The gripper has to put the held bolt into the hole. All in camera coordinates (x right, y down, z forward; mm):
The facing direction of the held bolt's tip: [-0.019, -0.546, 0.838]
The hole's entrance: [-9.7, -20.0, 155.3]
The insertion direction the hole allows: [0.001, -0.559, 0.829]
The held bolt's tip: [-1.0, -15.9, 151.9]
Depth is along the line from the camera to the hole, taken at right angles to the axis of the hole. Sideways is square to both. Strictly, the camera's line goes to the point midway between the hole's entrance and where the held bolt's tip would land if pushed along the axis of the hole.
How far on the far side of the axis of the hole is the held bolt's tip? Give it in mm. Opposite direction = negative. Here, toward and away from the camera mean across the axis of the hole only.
+0.8
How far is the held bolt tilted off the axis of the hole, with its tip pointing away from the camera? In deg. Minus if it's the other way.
+1
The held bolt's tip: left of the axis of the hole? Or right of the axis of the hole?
Right
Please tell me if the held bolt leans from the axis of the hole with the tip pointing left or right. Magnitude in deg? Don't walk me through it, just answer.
Left, 1°
